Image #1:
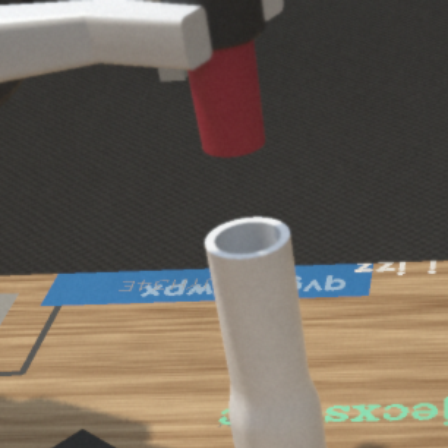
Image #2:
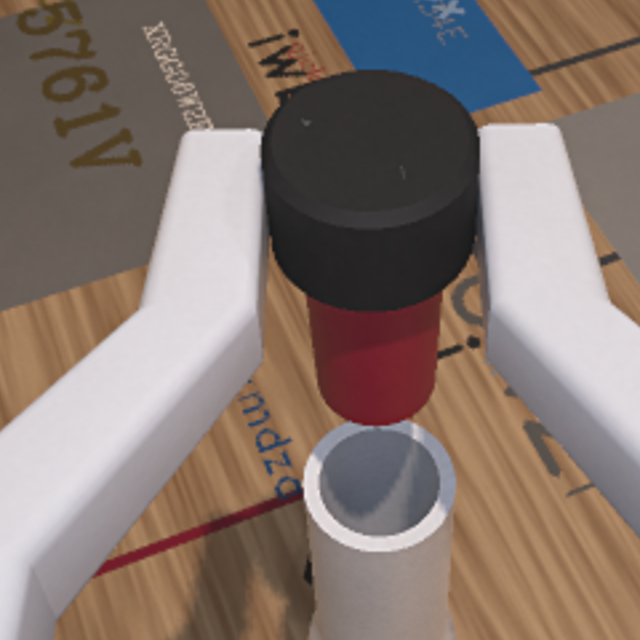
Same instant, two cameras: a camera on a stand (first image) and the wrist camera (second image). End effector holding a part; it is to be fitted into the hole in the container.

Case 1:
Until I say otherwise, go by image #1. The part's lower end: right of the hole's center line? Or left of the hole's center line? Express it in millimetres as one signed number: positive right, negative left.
0.3
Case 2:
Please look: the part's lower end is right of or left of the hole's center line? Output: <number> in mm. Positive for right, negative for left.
0.3
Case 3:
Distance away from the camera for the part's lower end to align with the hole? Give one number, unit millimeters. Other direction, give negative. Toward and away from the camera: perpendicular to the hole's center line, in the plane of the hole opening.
0.1
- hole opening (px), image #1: (247, 237)
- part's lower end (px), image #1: (234, 143)
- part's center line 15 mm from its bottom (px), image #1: (223, 73)
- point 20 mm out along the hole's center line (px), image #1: (233, 151)
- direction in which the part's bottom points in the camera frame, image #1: [0.06, 0.83, 0.56]
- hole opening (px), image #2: (379, 481)
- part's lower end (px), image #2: (376, 375)
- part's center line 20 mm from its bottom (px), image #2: (373, 255)
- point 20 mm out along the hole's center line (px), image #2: (377, 387)
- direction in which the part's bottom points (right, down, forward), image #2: [0.03, 0.66, 0.75]
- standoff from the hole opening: 21.8 mm
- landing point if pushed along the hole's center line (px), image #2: (378, 479)
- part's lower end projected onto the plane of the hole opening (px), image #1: (249, 237)
